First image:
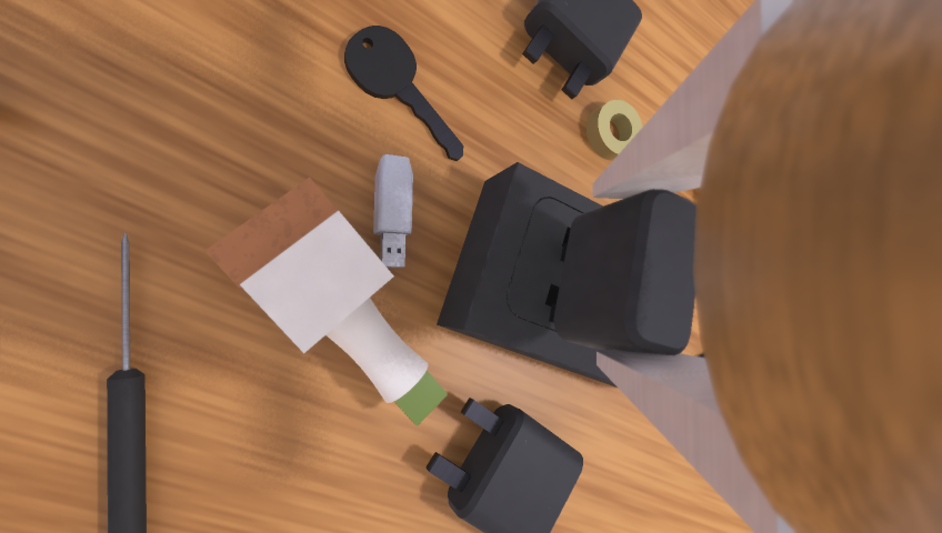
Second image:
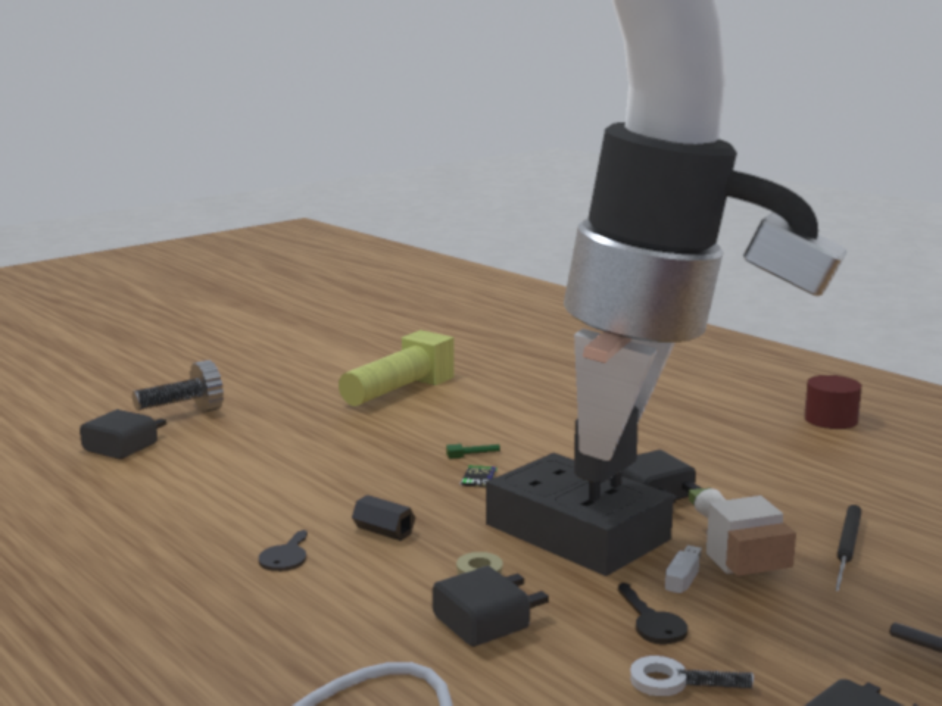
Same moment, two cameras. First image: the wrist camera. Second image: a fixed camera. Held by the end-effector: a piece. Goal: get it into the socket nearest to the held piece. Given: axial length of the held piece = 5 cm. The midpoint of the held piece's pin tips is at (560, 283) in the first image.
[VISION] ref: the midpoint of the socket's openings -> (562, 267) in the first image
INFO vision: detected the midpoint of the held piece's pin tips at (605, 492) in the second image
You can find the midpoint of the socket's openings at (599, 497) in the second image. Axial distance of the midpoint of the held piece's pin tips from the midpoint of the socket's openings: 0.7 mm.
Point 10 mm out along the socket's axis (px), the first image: (579, 265)
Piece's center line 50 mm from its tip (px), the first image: (670, 269)
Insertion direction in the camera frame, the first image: [-0.38, 0.07, 0.92]
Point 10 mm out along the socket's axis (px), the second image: (599, 481)
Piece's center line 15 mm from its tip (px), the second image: (605, 469)
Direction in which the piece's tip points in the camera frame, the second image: [0.02, 0.94, 0.35]
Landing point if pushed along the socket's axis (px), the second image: (605, 493)
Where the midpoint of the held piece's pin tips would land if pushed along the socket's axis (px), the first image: (559, 283)

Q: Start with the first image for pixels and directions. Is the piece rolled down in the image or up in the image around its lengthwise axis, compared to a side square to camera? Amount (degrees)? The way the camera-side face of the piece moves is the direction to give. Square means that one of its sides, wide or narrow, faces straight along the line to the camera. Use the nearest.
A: Up, 22 degrees

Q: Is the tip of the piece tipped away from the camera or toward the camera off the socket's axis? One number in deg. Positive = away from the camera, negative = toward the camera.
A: 0

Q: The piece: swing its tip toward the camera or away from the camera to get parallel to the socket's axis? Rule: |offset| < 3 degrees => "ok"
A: ok

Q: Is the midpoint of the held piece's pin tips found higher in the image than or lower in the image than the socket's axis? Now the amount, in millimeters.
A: Lower, 6 mm

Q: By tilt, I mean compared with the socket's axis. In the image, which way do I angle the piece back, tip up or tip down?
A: Tip up

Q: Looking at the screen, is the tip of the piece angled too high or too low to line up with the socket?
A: Too low

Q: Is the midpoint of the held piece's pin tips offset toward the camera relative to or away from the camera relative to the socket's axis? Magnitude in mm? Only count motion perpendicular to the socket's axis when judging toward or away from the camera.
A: Toward, 2 mm

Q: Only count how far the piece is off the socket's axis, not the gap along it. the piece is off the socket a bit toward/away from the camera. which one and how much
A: toward, 2 mm

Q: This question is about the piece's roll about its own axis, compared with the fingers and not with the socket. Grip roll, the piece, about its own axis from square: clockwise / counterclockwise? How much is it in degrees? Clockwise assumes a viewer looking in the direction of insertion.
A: Clockwise, 17 degrees

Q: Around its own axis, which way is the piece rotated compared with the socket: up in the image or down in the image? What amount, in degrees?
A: Down, 5 degrees

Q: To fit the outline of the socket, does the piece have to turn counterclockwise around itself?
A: No

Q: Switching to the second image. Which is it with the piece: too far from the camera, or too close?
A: Too far from the camera, 5 mm.

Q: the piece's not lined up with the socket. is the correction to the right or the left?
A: to the left

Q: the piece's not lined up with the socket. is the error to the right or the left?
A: to the right
